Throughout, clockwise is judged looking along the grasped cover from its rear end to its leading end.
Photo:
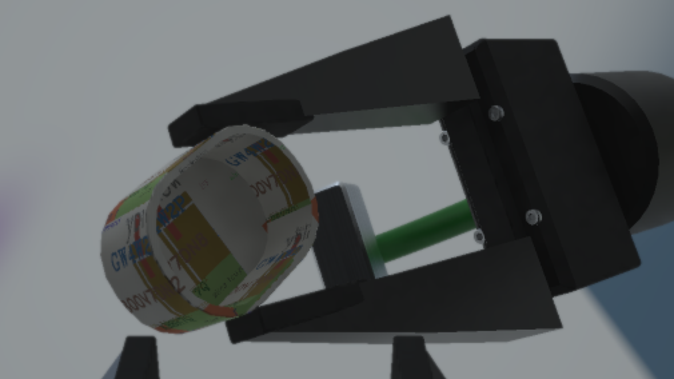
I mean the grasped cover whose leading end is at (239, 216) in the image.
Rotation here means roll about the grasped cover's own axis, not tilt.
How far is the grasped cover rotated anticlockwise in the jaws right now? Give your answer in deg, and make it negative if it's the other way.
-26.4
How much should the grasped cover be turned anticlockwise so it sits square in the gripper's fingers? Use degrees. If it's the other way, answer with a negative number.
+26.4
